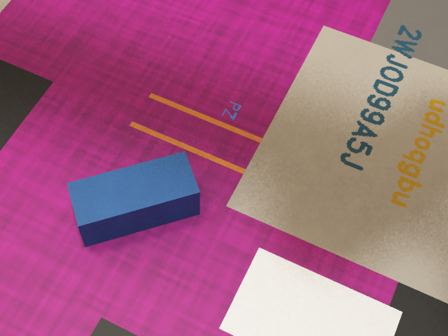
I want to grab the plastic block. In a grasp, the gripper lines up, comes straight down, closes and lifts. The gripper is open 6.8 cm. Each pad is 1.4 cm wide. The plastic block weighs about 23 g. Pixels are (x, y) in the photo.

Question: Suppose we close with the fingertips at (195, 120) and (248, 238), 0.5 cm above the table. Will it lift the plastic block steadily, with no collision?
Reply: No.
